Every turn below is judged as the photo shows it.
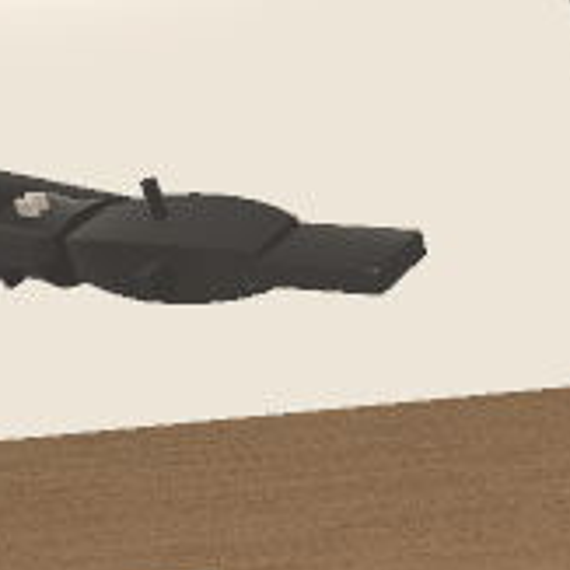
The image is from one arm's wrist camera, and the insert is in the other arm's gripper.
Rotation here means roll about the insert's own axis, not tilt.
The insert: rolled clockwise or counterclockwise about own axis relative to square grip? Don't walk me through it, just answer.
counterclockwise
